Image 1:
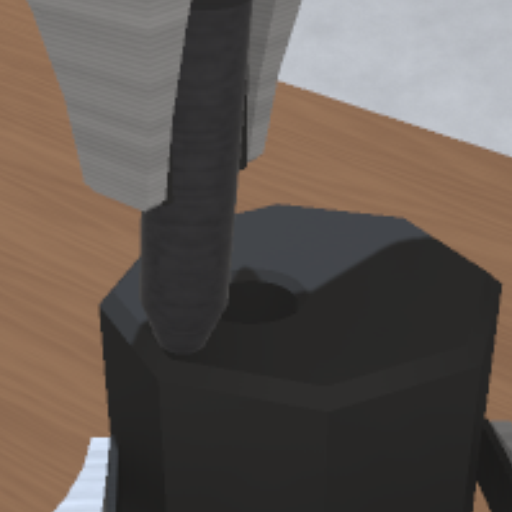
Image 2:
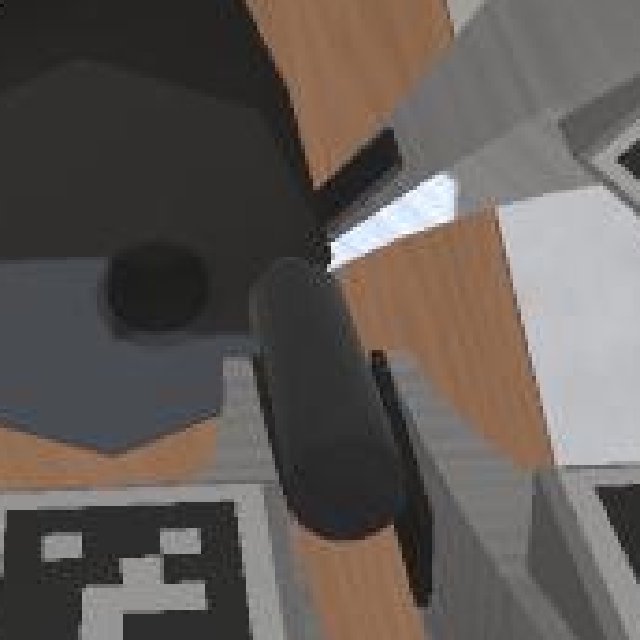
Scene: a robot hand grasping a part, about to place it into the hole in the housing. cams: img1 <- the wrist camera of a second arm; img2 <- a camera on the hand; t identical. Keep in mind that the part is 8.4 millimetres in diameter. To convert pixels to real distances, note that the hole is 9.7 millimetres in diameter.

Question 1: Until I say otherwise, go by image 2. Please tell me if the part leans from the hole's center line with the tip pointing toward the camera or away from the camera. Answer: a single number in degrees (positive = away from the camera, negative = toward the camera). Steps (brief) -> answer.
Tip at [290, 280]
30 mm back along its center line: [338, 457]
If it were straight, that would be at [336, 497]
The difference has a component of 37.3 px toward the camera
At about 10.89 px/mm, that's 37.3 / 10.89 = 3.4 mm
Its tail end leans asin(3.4 / 30) = 7° that way, so its tip points away from the camera
So: 7
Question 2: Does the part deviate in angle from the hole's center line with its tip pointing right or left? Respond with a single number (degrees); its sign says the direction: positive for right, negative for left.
-1
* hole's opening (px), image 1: [250, 295]
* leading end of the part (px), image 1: [181, 339]
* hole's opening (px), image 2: [158, 295]
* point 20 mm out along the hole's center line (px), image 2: [168, 429]
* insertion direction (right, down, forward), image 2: [0.01, -0.46, 0.89]
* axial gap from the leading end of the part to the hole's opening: 0.7 mm
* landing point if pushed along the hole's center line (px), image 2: [289, 276]
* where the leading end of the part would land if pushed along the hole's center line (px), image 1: [181, 345]
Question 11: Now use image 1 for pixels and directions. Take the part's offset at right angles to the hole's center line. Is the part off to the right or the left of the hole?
It's off to the left.
